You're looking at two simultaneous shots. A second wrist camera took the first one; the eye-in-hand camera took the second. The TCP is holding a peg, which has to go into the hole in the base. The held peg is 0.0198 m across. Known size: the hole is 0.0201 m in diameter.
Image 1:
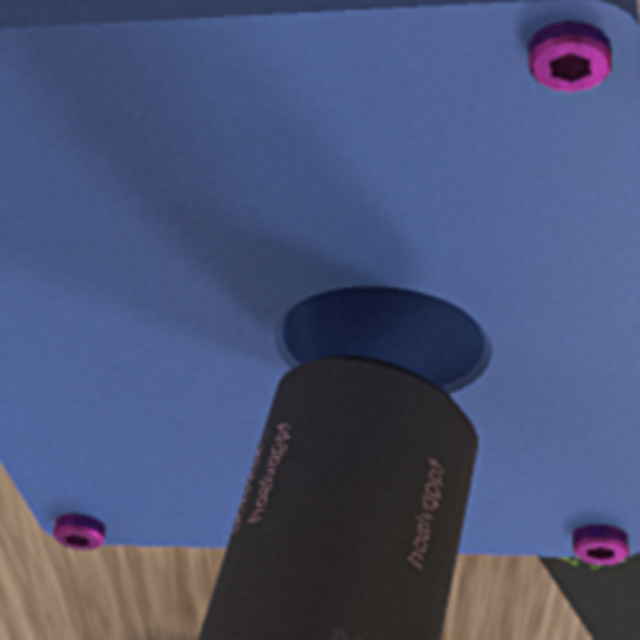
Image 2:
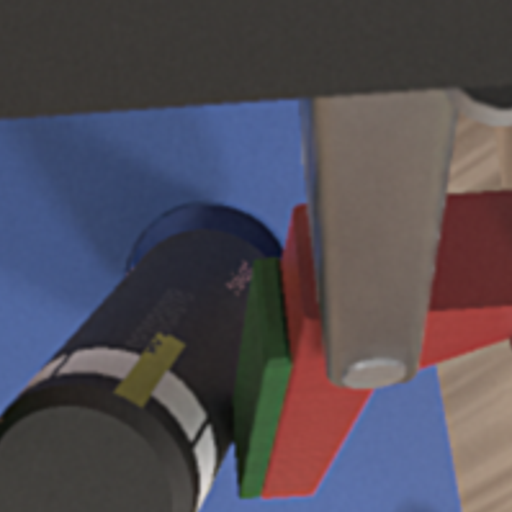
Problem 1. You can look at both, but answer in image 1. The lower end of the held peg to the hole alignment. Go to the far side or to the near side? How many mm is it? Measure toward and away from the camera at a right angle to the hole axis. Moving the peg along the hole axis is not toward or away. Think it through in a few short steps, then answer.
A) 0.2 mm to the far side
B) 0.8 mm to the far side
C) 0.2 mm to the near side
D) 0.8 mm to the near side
Image 1: tip at [379, 406], hole at [382, 347]
Image 2: tip at [209, 307], hole at [210, 285]
Let g be the gap along the axis, d the offset away from image 1's camera, and s the offset to the right in image 1
s ≈ -0.1 mm
In image 1 it looks 5.5 mm out along the axis: 0.86 g + 0.51 d = 5.5
In image 2 it looks 2.5 mm out along the axis: 0.29 g + 0.95 d - 0.14 s = 2.5
Solving: g = 5.9 mm, d = 0.8 mm
So: D
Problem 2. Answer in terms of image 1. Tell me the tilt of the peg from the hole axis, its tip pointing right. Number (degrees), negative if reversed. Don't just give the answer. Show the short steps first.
Tip at [379, 406]
20 mm back along its center line: [326, 614]
If it were straight, that would be at [369, 624]
The difference has a component of 43.9 px left
At about 11.68 px/mm, that's 43.9 / 11.68 = 3.8 mm
Its rear end leans asin(3.8 / 20) = 11° that way, so its tip points right
So: 11
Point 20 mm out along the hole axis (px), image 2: [206, 338]
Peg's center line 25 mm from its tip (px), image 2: [159, 379]
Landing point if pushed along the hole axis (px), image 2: [210, 292]
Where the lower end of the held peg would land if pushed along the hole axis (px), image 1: [381, 351]
